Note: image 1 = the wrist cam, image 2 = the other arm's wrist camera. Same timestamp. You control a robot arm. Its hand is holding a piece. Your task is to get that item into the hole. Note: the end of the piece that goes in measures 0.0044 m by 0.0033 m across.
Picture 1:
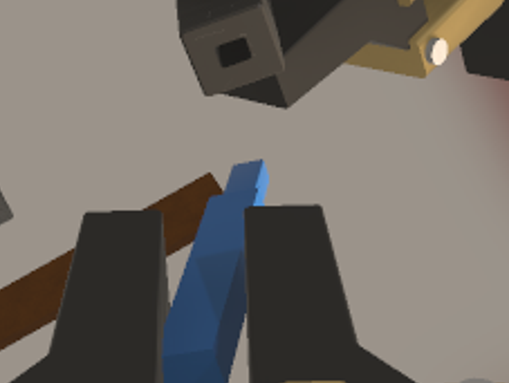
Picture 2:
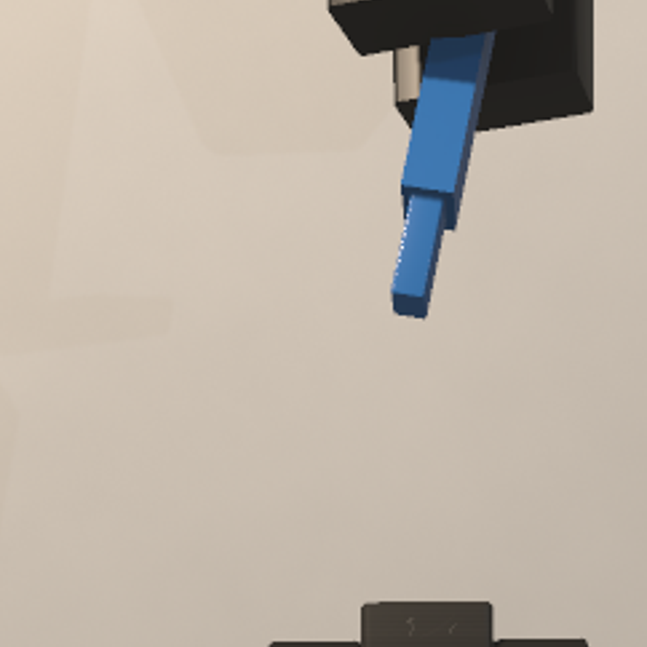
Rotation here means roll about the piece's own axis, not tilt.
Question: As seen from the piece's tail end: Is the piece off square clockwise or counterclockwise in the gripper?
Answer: counterclockwise

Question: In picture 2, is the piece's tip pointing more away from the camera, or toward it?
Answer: toward

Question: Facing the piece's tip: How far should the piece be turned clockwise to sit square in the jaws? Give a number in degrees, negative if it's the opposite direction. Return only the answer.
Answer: -15
